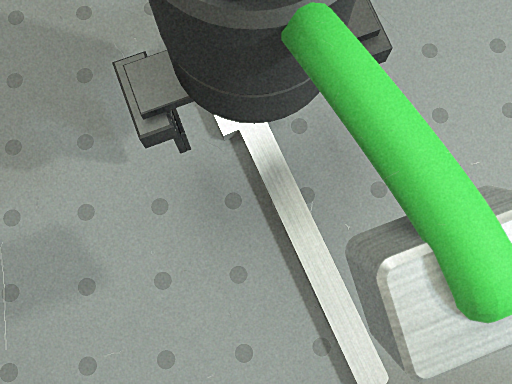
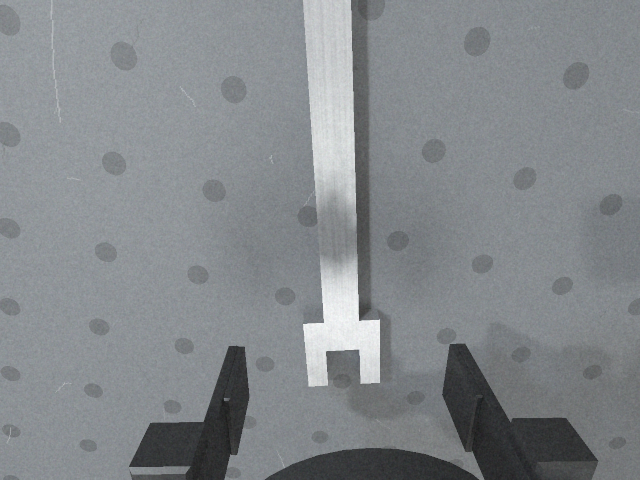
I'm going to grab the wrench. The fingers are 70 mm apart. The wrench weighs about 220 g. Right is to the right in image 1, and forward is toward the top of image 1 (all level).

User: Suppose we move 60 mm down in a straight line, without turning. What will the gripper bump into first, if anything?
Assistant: The table
